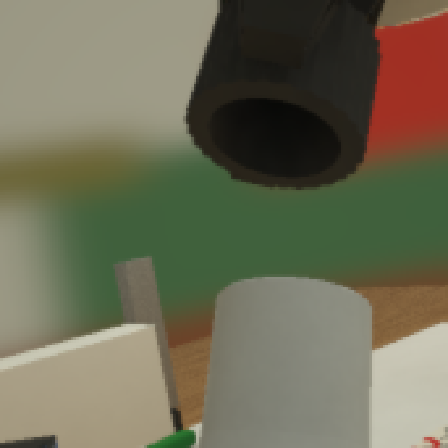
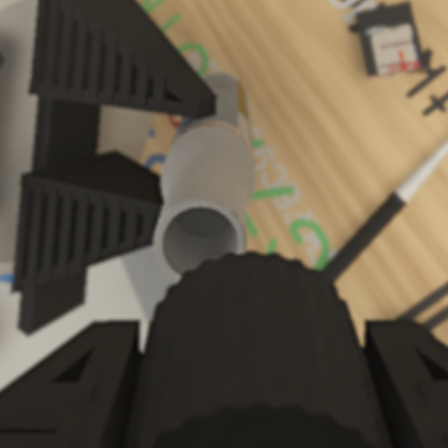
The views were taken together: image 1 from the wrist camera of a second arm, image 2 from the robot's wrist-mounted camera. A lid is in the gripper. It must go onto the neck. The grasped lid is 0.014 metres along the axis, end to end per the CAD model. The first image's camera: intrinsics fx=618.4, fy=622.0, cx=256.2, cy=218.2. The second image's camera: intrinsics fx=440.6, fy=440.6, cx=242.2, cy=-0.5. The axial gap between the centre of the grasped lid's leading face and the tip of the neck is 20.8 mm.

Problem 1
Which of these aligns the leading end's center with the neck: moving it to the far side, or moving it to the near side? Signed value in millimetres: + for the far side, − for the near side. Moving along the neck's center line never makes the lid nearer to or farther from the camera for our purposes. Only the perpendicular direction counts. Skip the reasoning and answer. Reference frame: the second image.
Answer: 2.9

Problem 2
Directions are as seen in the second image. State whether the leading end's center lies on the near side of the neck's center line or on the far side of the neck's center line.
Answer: near side

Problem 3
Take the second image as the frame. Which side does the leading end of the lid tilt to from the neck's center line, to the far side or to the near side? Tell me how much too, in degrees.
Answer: near side, 7.0°
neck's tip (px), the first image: [293, 303]
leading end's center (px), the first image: [273, 141]
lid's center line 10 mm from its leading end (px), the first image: [290, 71]
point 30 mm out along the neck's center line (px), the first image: [310, 39]
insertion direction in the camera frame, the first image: [-0.09, 0.89, -0.44]
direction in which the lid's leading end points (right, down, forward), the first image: [-0.21, 0.87, -0.44]
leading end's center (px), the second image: [251, 343]
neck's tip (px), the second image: [200, 244]
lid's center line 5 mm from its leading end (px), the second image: [253, 397]
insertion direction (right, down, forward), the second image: [-0.02, -0.04, 1.00]
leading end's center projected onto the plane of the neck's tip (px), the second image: [246, 226]
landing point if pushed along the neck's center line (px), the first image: [257, 321]
